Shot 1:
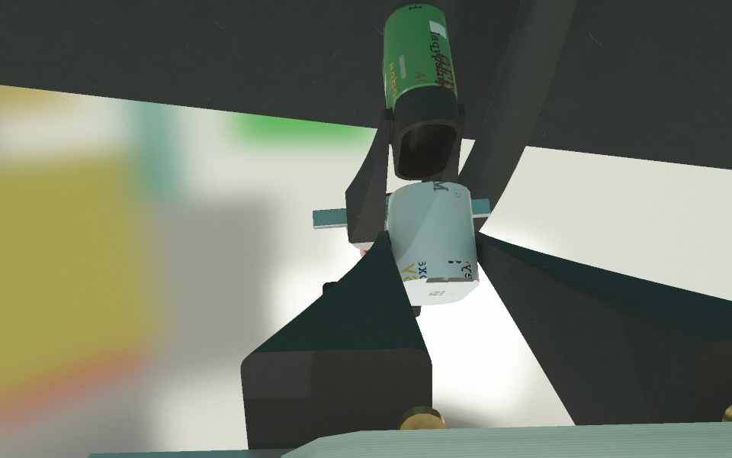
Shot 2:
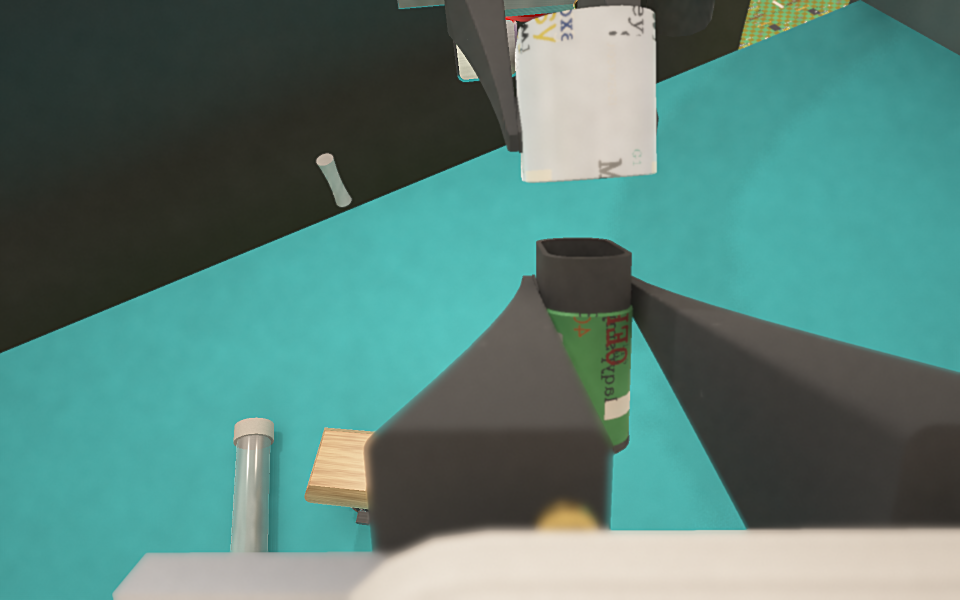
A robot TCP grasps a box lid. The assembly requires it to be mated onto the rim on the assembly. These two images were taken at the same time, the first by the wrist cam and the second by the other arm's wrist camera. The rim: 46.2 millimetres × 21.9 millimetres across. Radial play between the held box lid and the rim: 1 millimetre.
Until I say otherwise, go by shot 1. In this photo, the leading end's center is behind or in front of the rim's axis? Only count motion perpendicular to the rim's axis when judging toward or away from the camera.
behind
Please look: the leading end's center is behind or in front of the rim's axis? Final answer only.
behind
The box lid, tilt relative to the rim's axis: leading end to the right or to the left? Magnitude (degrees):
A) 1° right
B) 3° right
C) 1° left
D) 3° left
B
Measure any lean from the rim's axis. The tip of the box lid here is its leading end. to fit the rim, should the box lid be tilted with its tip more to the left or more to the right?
left
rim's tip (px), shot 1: [425, 154]
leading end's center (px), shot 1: [424, 210]
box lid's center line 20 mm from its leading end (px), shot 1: [428, 260]
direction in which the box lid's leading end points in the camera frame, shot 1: [-0.02, -0.95, 0.32]
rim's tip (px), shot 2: [579, 246]
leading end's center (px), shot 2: [581, 177]
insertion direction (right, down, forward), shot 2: [0.02, 0.98, 0.21]
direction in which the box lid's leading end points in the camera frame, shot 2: [0.07, 0.98, 0.21]
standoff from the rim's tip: 18.4 mm
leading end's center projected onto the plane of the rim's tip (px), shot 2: [581, 251]
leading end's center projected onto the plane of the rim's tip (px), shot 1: [419, 167]
